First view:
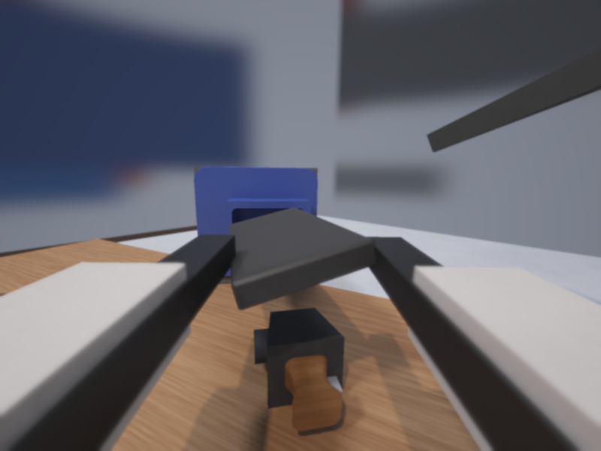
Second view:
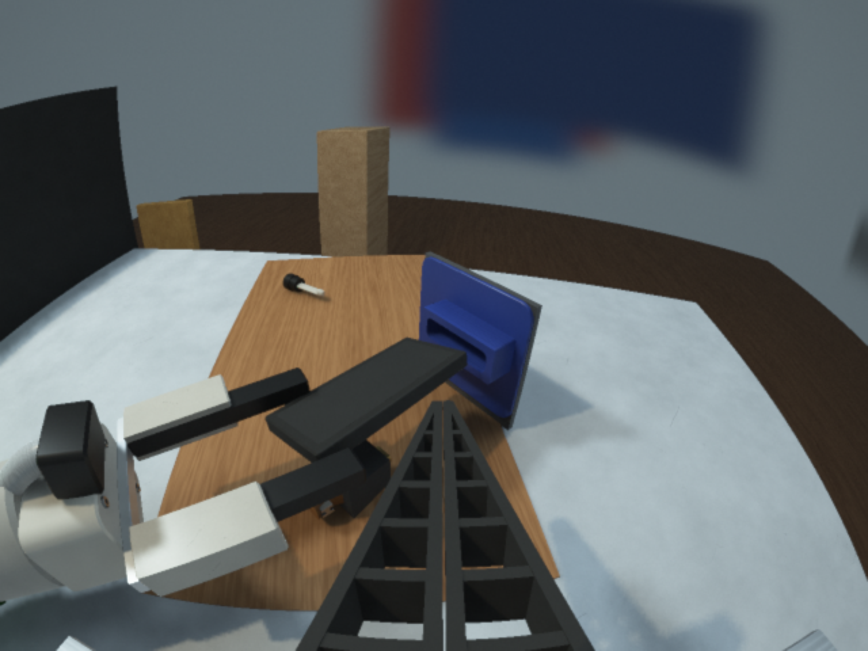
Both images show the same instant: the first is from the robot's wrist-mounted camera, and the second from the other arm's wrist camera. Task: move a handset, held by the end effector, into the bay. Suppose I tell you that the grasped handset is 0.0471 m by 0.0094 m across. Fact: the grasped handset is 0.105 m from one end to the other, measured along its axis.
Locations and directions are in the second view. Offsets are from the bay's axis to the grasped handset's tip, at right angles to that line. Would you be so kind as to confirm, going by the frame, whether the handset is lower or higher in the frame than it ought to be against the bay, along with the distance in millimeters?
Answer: Higher, 1.4 mm
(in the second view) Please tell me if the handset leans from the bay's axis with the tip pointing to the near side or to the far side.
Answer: Far side
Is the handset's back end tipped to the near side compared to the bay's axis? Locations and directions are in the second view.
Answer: Yes
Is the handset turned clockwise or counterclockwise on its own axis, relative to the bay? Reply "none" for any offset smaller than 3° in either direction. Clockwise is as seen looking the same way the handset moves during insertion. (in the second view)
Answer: Counterclockwise
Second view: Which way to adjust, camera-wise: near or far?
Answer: Near.
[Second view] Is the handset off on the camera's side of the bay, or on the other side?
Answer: the other side
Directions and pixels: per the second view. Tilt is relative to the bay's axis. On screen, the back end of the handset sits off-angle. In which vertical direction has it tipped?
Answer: Down
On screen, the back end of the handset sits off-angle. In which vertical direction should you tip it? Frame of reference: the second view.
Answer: Up
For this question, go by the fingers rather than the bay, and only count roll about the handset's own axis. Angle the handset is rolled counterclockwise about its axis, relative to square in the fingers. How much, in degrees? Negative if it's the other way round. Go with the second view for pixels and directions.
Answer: 14
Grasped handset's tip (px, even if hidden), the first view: (264, 222)
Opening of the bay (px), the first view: (268, 218)
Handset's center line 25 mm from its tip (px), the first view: (270, 228)
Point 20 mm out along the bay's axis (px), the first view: (267, 223)
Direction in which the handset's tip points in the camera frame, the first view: [-0.26, -0.17, 0.95]
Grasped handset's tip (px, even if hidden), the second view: (436, 350)
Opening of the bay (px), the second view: (454, 344)
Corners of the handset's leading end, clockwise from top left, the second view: (407, 337), (466, 352), (467, 363), (409, 348)
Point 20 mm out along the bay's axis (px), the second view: (429, 355)
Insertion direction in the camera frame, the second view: [0.75, -0.32, 0.58]
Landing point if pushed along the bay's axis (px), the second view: (451, 342)
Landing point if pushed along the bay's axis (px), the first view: (265, 218)
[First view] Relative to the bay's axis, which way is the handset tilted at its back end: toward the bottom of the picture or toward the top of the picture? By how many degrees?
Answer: 1° up
